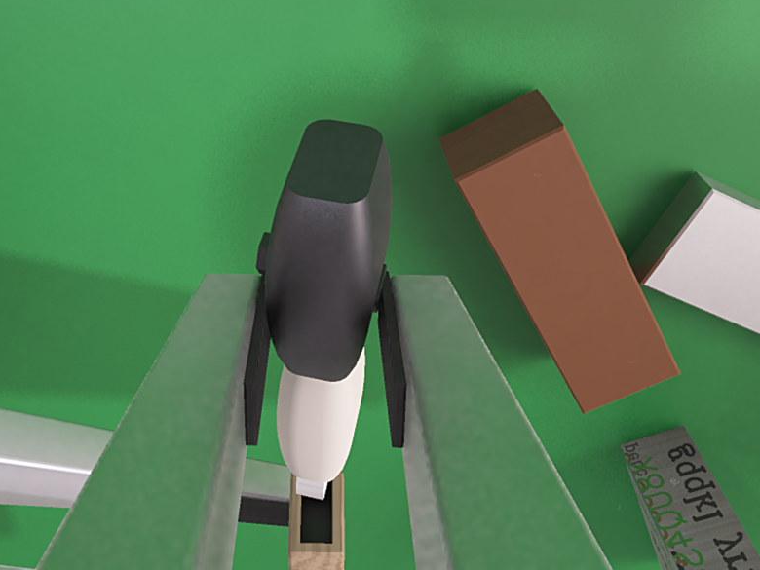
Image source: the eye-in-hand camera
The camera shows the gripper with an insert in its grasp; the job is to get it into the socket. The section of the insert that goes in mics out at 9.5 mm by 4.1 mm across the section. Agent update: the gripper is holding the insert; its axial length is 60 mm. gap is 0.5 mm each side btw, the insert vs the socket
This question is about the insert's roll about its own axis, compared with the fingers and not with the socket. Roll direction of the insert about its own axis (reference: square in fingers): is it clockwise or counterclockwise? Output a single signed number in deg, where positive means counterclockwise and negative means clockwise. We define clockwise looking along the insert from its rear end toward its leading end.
-12

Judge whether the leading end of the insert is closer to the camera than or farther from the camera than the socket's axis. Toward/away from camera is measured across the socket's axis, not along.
farther

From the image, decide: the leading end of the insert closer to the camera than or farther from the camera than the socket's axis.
farther

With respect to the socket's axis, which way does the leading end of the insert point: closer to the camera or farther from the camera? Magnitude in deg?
closer, 2 degrees

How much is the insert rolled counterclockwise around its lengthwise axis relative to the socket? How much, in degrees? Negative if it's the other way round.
-12

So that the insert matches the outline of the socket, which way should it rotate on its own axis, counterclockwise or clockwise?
counterclockwise

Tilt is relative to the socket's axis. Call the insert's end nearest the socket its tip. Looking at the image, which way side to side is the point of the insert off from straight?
Left
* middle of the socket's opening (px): (316, 510)
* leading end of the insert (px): (316, 469)
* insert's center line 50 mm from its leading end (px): (331, 229)
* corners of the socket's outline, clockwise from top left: (301, 479), (332, 480), (332, 543), (299, 543)
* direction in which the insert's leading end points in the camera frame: [-0.02, 0.73, 0.68]
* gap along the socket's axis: 10.2 mm
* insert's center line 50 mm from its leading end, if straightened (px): (314, 243)
